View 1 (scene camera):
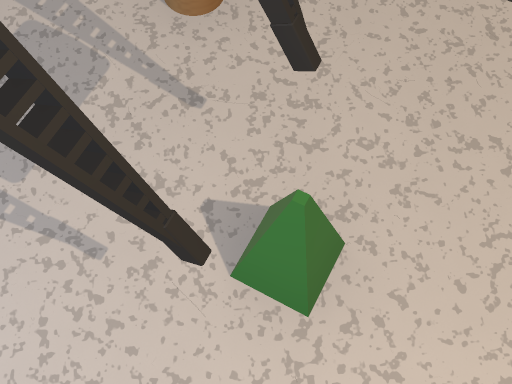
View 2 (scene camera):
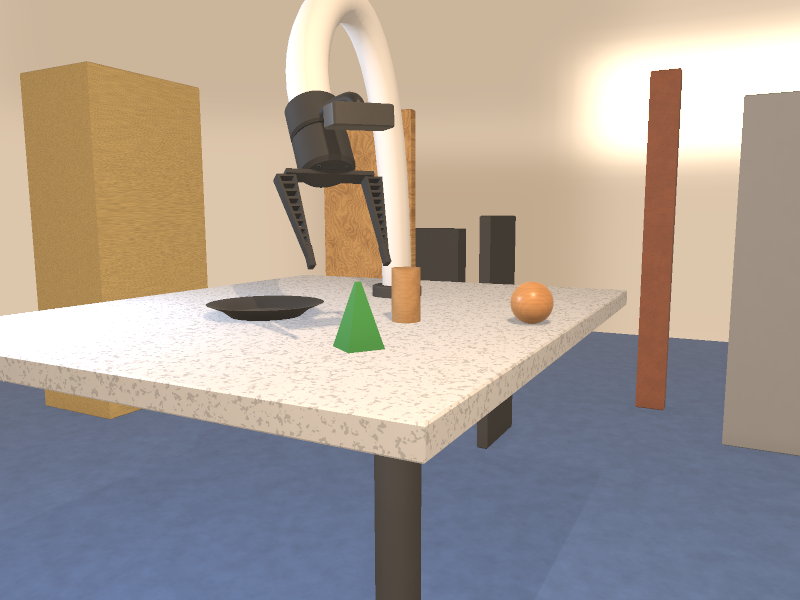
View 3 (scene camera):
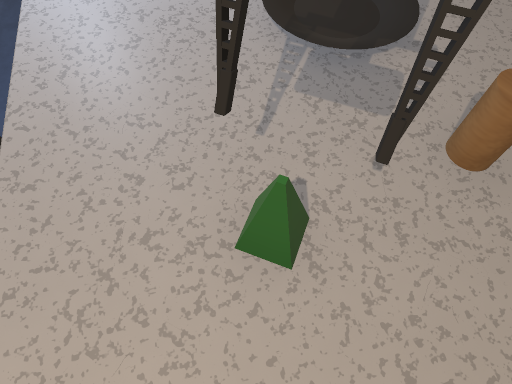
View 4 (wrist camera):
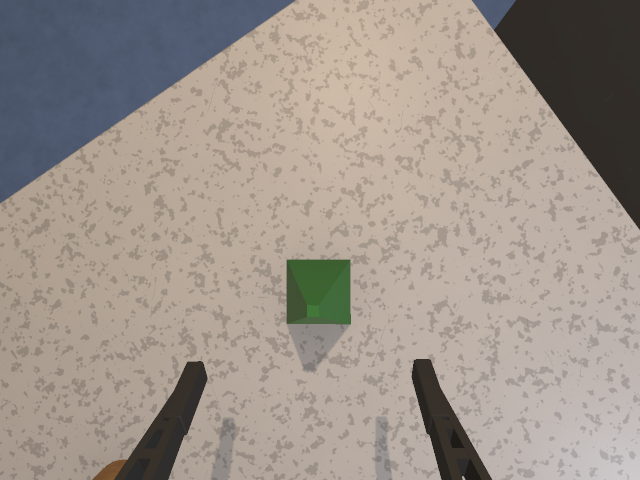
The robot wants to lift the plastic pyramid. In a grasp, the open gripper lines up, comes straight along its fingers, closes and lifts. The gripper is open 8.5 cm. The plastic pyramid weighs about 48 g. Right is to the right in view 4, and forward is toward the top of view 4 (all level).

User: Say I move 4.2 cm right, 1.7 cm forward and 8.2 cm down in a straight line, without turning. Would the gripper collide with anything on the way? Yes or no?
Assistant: Yes
